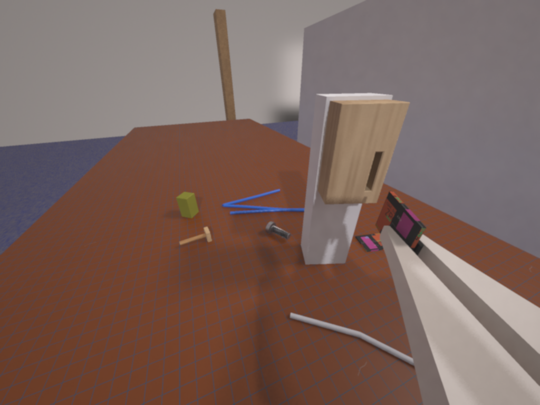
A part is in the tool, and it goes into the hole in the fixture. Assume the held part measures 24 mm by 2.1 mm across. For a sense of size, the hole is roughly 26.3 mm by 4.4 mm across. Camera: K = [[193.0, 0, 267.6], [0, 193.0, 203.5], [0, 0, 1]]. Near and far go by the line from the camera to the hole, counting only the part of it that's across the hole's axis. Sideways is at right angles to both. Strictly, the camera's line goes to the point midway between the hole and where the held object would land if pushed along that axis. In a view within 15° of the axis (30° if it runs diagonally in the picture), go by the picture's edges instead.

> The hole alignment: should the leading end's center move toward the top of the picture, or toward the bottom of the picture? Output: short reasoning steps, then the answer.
Leading end at (383, 209), hole at (373, 172)
Gap along the axis ≈ 20.2 mm
Pushed straight in, it lands at (367, 192)
Its miss has a component of 18.6 px toward the bottom of the picture
Scale that way ≈ 1.68 px/mm
Offset = 18.6 / 1.68 = 11.1 mm
So: Up
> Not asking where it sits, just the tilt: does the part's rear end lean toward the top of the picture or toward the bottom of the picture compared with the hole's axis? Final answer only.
Down
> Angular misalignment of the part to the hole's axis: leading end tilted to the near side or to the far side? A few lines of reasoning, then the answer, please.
If it were straight, the part would be seen about 45° from end-on
It's seen about 40° from end-on
Its rear end leans 45 - 40 = 5° to the near side, so its leading end points to the far side
So: Far side
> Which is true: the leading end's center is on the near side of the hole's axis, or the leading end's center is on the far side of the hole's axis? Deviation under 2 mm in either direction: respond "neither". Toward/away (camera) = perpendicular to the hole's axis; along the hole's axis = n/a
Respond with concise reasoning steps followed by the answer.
Leading end at (383, 209), hole at (373, 172)
Gap along the axis ≈ 20.2 mm
Pushed straight in, it lands at (367, 192)
Its miss has a component of 11.1 px to the far side
Scale that way ≈ 1.25 px/mm
Offset = 11.1 / 1.25 = 8.9 mm
So: Far side
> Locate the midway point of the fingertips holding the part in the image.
(393, 230)
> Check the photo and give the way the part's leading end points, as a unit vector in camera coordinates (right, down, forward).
[0.11, -0.53, 0.84]
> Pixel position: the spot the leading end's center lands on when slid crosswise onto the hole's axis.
(391, 187)
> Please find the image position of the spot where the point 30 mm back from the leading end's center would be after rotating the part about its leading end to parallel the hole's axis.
(418, 245)
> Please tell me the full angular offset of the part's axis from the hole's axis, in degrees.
7 deg
